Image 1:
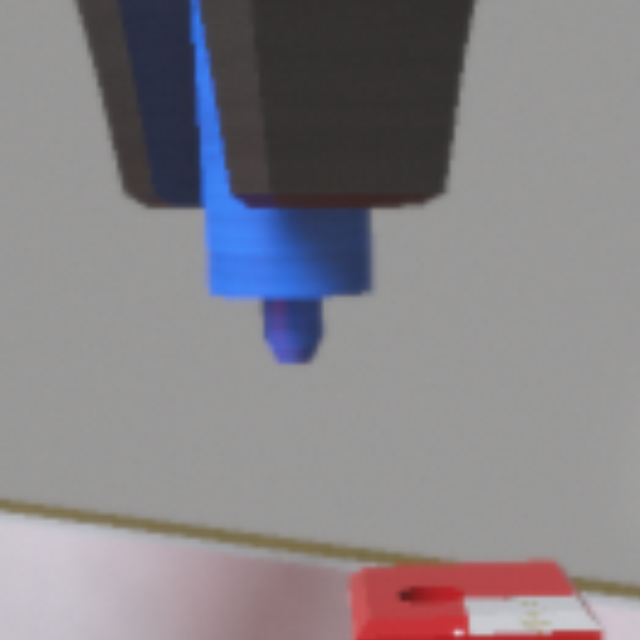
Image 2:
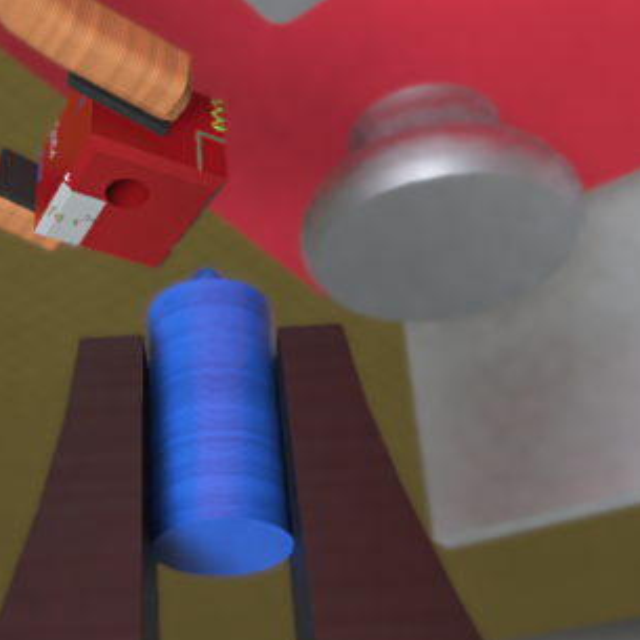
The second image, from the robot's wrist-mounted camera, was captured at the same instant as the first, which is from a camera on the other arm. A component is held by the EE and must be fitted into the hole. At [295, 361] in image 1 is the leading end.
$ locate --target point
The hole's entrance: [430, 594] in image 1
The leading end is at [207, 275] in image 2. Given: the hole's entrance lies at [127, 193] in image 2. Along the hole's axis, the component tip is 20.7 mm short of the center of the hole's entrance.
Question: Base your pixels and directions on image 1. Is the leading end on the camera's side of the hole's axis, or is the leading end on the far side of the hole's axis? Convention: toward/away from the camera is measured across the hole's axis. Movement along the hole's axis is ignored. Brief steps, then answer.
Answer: Image 1: leading end at [295, 361], hole at [430, 594]
Image 2: leading end at [207, 275], hole at [127, 193]
Let g be the gap along the axis, d the offset away from image 1's camera, and s the offset to the right in image 1
s ≈ -11.4 mm
In image 1 it looks 21.2 mm out along the axis: 0.96 g + 0.28 d + 0.01 s = 21.2
In image 2 it looks 9.6 mm across the axis (right is positive): 0.9 d - 0.44 s = 9.6
Solving: g = 20.7 mm, d = 5.1 mm
=> far side
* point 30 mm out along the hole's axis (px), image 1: [423, 255]
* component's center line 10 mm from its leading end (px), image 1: [290, 246]
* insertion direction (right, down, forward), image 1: [0.01, 0.95, 0.30]
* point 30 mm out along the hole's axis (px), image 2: [126, 377]
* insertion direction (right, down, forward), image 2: [-0.02, -0.82, 0.58]
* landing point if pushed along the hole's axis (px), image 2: [200, 151]
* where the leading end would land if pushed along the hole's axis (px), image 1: [305, 583]
